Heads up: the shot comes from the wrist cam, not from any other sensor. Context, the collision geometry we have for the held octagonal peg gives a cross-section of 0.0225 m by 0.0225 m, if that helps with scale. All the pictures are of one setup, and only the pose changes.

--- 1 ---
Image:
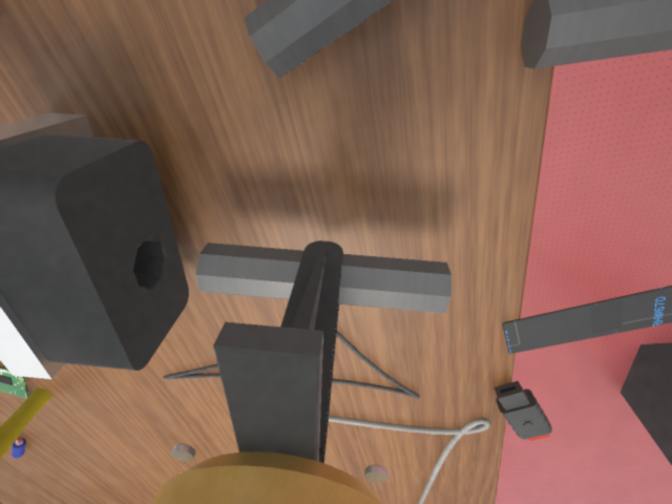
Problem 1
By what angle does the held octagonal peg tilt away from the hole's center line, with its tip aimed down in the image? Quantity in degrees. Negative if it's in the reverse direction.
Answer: 0
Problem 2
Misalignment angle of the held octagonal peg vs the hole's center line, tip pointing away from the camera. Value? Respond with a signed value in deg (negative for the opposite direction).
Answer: 0
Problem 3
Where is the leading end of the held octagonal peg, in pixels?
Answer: (207, 267)
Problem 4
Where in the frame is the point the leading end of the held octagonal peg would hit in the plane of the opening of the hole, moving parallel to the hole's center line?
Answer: (151, 263)
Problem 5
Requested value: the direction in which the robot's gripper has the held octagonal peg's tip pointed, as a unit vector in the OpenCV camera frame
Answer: [-1.00, -0.08, 0.04]

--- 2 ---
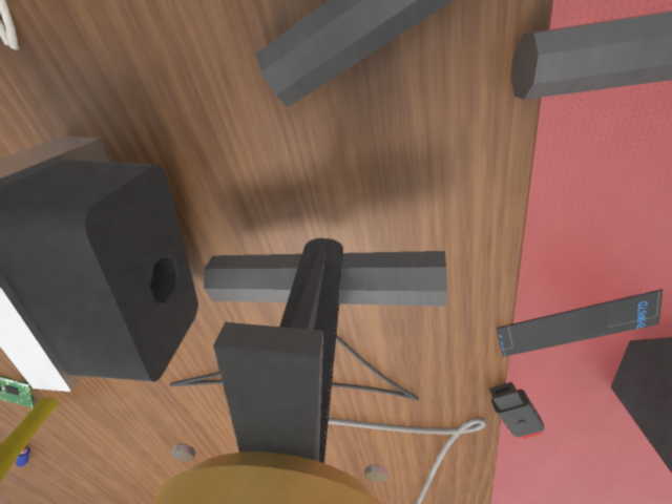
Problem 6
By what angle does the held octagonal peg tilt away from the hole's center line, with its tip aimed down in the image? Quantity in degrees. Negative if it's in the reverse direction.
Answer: 3
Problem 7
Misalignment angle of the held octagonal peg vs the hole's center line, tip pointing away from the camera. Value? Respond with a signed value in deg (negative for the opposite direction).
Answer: 15
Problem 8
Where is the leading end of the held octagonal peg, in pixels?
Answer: (218, 277)
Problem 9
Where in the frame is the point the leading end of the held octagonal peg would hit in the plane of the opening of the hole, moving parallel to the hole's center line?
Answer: (170, 274)
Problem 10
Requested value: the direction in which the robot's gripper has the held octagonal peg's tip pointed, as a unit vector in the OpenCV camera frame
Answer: [-0.96, 0.02, 0.27]

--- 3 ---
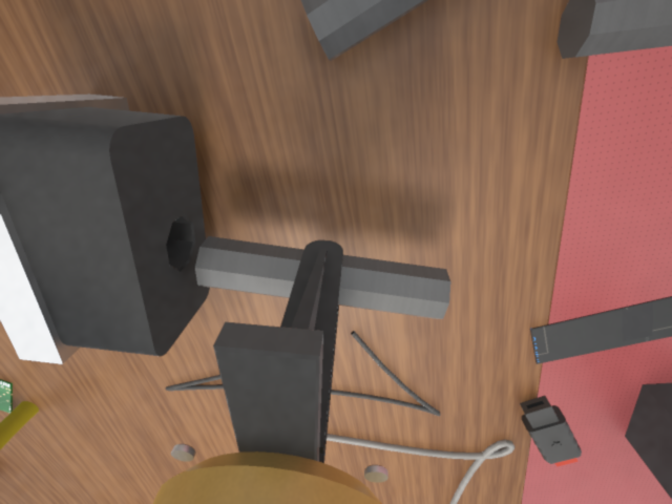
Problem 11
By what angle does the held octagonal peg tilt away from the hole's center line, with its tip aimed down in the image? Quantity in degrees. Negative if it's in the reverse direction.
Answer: -2
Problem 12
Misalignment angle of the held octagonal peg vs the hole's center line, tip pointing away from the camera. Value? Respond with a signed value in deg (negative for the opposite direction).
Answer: -1
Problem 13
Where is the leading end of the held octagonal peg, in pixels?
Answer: (207, 261)
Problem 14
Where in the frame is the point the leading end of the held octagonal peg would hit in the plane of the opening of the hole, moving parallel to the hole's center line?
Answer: (183, 259)
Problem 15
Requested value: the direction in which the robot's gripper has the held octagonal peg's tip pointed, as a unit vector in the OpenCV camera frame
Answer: [-0.99, -0.14, 0.01]

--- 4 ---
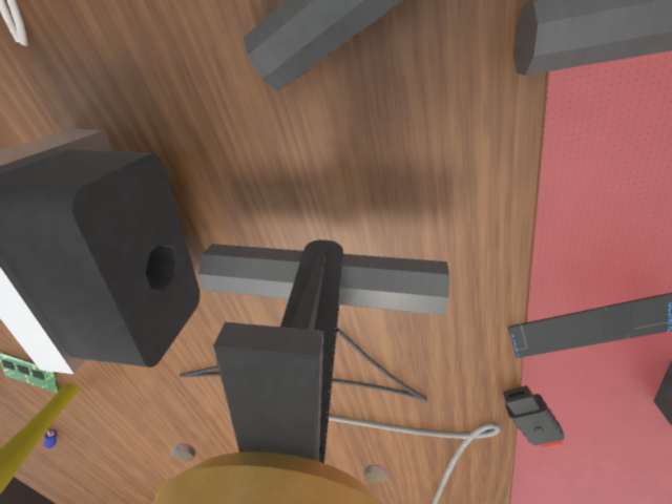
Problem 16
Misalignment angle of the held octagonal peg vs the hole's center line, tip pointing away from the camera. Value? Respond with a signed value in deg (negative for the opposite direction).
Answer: 4
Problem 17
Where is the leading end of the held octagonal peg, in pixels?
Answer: (212, 268)
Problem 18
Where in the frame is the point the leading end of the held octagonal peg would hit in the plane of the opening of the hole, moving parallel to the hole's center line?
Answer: (161, 263)
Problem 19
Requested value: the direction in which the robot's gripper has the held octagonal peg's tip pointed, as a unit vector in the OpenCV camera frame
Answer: [-0.98, -0.07, 0.17]

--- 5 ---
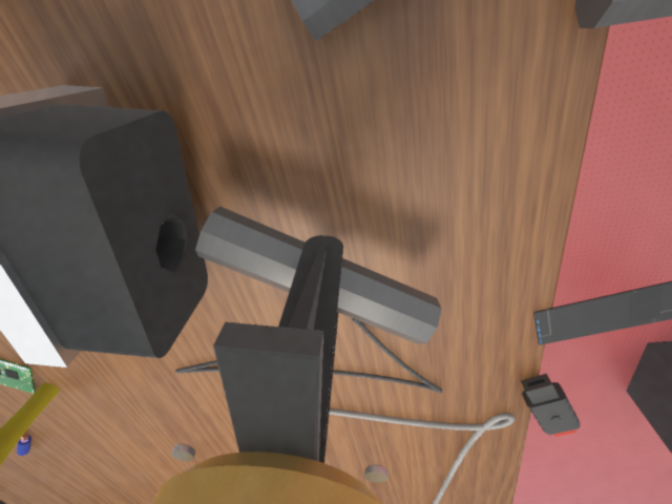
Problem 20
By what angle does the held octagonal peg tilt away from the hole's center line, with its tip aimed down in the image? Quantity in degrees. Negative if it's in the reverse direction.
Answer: -18
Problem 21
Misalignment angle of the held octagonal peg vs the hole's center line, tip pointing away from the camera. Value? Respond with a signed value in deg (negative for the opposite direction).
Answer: -9
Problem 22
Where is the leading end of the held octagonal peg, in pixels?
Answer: (209, 231)
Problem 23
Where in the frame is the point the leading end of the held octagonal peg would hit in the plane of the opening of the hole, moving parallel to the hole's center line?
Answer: (174, 228)
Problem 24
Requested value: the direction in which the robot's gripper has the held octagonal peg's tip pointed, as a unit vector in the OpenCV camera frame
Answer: [-0.91, -0.39, -0.12]
